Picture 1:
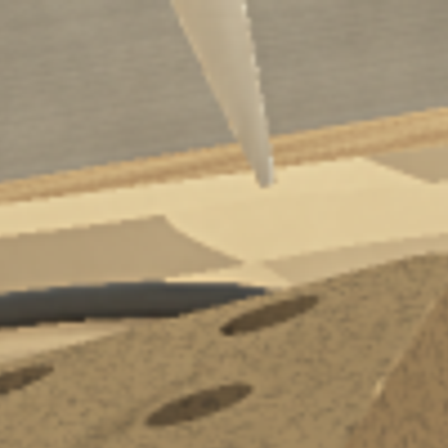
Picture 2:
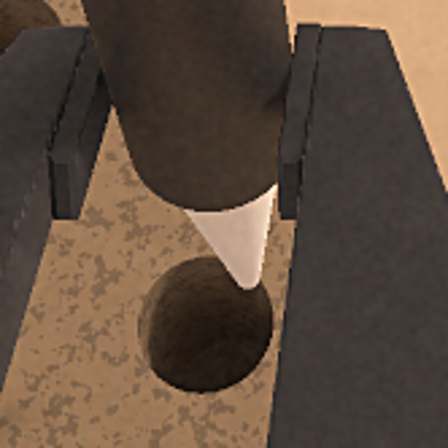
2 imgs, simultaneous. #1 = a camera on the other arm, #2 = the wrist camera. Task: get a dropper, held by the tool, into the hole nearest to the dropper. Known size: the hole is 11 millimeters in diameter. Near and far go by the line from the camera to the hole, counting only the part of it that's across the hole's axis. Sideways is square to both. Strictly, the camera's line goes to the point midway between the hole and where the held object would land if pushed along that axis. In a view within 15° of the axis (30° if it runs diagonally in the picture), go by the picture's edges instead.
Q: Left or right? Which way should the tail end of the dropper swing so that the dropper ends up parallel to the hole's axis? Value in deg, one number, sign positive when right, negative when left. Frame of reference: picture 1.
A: 2
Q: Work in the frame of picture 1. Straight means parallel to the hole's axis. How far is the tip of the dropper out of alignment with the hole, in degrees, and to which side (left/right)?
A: 2 degrees, right
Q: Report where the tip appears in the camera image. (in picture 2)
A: (248, 277)
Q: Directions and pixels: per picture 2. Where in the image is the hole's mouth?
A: (205, 323)
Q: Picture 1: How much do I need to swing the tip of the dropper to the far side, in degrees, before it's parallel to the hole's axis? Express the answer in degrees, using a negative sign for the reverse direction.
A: 3
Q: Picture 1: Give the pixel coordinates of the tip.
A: (268, 185)
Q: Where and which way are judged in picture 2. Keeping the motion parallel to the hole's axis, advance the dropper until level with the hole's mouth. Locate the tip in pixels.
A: (260, 320)
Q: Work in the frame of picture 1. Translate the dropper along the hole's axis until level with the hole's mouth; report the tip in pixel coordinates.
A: (300, 299)
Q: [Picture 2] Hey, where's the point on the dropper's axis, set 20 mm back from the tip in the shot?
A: (224, 173)
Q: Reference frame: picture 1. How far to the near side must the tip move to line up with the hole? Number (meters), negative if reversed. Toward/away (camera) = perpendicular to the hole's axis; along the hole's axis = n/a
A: 0.0027
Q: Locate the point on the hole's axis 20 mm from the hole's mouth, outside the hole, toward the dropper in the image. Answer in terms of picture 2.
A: (178, 250)
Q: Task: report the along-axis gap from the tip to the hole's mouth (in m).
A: 0.0123
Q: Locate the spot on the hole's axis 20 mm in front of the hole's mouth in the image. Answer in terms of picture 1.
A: (216, 127)
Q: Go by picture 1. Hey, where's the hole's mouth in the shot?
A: (269, 315)
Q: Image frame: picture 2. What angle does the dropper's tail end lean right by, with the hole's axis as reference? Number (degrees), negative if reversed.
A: 1
